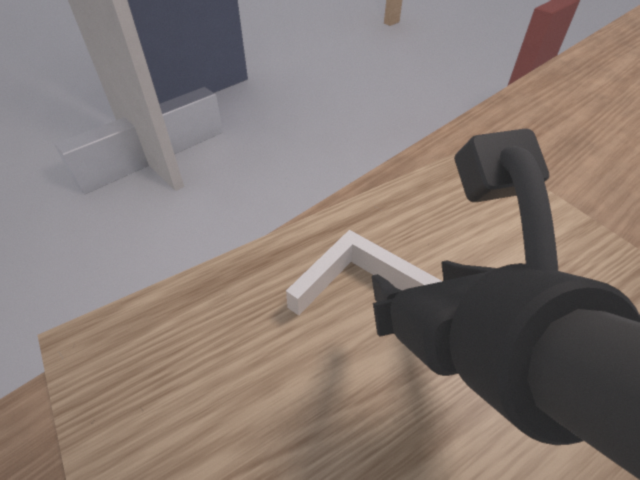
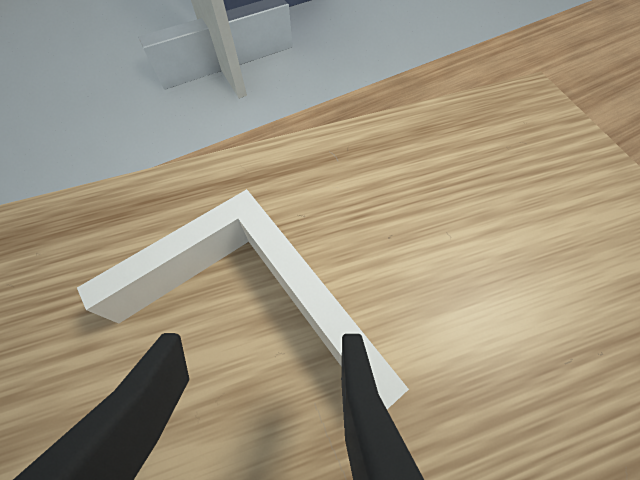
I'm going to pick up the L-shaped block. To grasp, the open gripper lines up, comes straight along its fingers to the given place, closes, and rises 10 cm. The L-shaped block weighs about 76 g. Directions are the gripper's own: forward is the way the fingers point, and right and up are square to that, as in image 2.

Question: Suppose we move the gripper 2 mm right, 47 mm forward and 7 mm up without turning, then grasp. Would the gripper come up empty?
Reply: Yes

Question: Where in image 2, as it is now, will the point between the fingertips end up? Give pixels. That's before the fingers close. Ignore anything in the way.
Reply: (284, 275)
